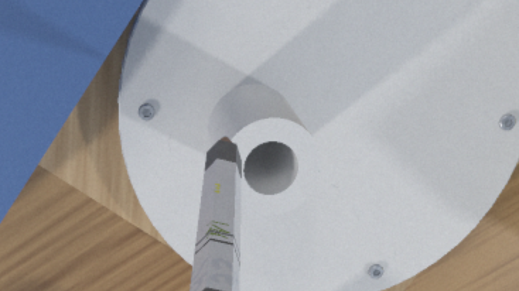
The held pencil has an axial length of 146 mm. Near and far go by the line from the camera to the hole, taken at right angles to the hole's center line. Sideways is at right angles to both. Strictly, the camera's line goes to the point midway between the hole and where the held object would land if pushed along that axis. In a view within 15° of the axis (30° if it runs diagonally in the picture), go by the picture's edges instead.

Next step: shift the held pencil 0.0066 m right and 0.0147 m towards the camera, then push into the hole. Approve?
Not yet. That move goes the wrong way. Swing the held pencil's tail end 8 deg right, pivoting on its leading end. Move the held pencil 0.0066 m right and 0.0147 m away from the camera. Then slide it straight in.
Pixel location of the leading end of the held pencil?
[225, 137]
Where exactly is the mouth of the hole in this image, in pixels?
[271, 168]
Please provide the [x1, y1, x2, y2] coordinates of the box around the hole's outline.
[243, 141, 298, 195]
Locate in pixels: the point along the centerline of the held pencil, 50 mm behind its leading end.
[219, 229]
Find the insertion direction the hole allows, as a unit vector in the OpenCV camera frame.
[-0.09, -0.51, 0.86]
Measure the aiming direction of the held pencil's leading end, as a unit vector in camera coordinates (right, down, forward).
[0.05, -0.54, 0.84]
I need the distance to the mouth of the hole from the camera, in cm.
20.4 cm
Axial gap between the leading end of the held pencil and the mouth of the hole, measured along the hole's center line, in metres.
0.0093 m
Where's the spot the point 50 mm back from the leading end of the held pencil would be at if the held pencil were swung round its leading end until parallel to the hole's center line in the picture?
[257, 220]
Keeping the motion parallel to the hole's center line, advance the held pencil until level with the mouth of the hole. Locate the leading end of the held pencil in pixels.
[221, 125]
